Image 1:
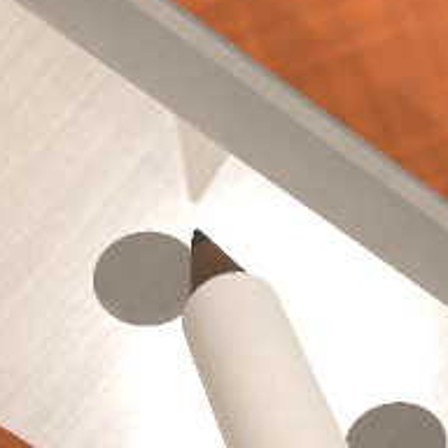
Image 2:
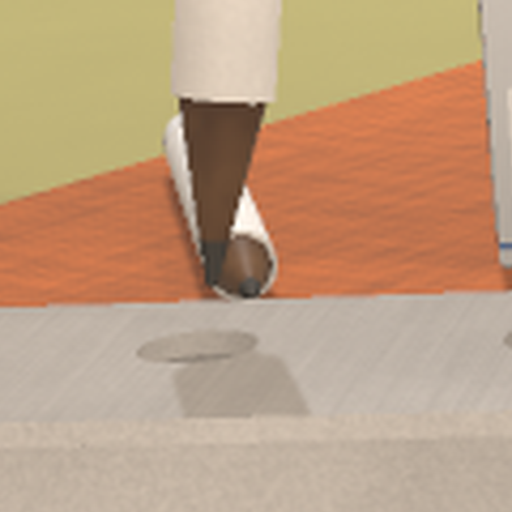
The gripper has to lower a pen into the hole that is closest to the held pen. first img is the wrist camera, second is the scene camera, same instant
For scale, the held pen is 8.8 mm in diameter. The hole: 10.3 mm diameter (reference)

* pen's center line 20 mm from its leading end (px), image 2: [225, 48]
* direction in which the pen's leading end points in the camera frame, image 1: [-0.30, -0.33, 0.90]

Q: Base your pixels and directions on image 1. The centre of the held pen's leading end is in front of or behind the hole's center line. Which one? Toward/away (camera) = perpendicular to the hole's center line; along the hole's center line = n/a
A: in front
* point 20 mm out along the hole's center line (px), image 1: [144, 392]
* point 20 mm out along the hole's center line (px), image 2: [171, 107]
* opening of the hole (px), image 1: [147, 279]
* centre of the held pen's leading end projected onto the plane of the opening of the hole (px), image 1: [196, 217]

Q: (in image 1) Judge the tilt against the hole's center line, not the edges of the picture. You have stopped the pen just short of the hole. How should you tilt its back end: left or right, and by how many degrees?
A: Left, 10°

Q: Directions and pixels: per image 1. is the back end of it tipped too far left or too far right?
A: right
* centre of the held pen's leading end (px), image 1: [196, 233]
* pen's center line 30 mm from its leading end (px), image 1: [267, 401]
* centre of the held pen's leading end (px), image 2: [211, 286]
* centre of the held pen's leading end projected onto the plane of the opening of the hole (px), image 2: [215, 321]
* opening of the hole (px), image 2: [197, 346]

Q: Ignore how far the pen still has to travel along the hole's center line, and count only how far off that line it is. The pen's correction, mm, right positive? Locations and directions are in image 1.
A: -5 mm

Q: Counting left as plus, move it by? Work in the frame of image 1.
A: 5 mm
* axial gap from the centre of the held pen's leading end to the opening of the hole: 3 mm

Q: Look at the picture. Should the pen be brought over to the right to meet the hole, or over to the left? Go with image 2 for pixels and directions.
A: left

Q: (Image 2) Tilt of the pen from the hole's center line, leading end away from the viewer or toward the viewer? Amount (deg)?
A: toward, 4 degrees

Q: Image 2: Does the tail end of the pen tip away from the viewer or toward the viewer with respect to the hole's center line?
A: away
